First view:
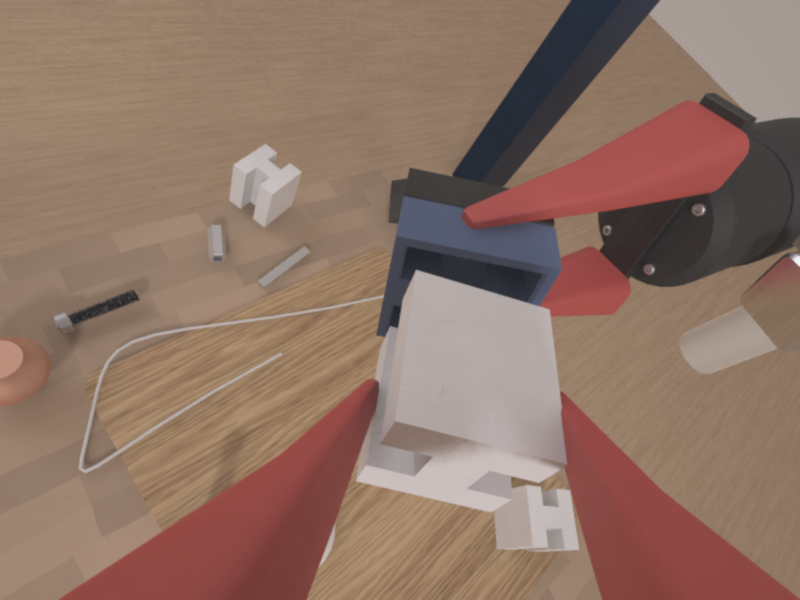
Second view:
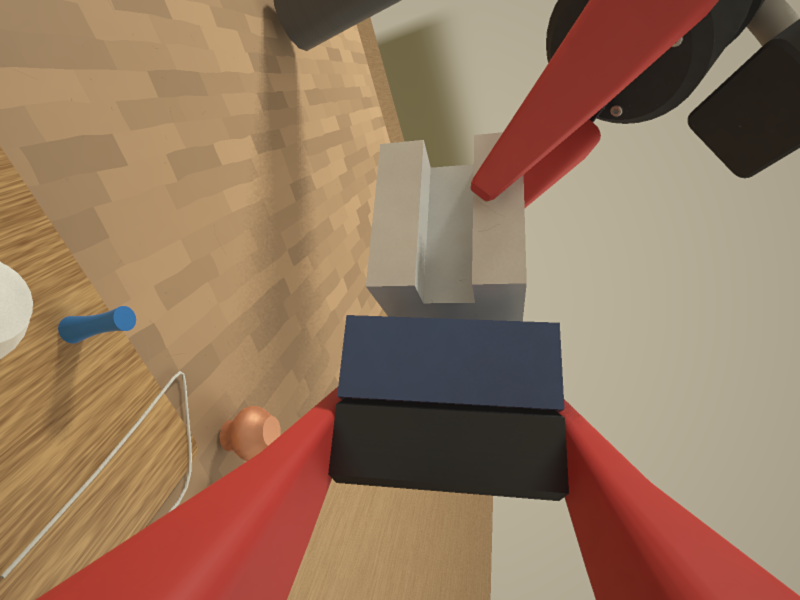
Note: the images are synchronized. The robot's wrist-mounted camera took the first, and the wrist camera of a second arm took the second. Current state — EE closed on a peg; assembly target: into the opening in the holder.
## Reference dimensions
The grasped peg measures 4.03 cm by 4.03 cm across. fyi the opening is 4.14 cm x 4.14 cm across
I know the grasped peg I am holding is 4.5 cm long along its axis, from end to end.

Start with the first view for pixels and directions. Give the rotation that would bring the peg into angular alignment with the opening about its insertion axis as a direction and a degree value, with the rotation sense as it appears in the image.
anticlockwise 7.1 deg

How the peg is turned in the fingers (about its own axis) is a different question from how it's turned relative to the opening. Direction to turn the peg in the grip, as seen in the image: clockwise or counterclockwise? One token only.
counterclockwise
